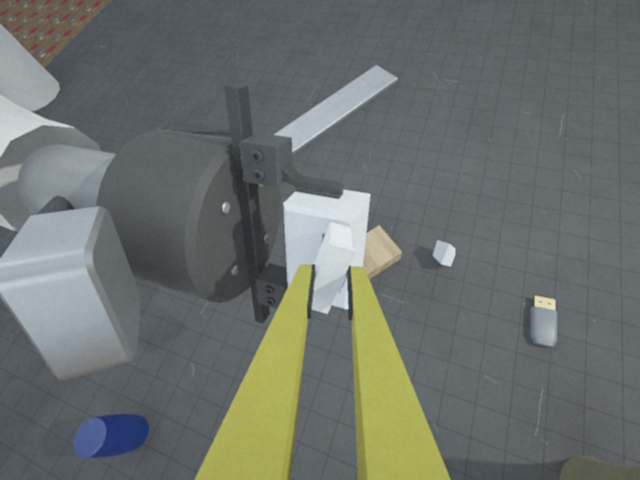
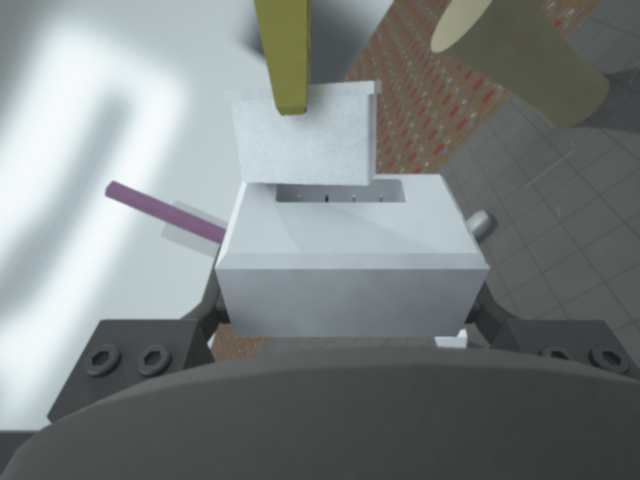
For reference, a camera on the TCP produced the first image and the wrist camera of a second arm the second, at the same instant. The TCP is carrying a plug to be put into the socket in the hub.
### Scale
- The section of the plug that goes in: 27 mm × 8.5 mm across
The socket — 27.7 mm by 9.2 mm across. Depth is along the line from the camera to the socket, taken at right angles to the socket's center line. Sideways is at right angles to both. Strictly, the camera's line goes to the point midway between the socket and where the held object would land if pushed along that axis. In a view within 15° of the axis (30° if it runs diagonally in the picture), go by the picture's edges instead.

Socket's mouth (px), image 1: [331, 263]
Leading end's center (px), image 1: [329, 253]
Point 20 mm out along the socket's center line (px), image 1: [314, 294]
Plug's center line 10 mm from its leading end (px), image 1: [328, 267]
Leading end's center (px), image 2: [308, 179]
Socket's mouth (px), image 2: [340, 190]
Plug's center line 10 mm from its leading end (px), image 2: [305, 129]
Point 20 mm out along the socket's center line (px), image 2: [345, 94]
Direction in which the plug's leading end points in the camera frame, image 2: [0.06, 0.91, 0.42]
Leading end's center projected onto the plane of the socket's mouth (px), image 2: [309, 190]
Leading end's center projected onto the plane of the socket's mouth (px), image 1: [331, 249]

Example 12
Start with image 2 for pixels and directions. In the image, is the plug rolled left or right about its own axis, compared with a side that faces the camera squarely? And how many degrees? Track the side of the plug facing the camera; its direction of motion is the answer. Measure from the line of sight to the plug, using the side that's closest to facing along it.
20° left

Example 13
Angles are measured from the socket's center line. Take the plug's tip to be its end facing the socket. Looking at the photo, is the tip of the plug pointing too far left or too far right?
It's pointing too far right.

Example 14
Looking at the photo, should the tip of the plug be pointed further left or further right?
It should be pointed further left.

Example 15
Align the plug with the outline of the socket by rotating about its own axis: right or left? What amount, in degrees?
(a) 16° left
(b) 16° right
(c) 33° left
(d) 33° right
b

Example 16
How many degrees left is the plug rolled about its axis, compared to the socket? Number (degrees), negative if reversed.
16

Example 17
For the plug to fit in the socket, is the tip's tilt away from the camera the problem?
No

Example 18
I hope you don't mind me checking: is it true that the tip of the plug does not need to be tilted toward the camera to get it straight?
Yes

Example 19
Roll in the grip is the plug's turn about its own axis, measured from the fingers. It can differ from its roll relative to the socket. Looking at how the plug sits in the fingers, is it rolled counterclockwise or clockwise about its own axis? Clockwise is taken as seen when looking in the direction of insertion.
Clockwise

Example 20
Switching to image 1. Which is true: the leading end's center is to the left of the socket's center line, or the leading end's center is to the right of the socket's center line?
Left

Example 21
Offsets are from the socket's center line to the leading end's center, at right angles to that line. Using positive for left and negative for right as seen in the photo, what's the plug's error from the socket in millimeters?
+3 mm

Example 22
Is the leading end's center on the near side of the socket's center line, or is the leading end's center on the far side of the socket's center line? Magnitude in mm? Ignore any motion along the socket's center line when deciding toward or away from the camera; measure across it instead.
6 mm to the near side

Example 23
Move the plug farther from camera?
Yes

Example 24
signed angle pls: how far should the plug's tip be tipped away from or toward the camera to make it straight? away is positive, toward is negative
-10°

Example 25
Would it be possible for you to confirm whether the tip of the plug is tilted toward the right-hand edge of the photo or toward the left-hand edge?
It is tilted toward the left-hand edge.

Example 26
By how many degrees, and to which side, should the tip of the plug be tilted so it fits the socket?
15° to the right
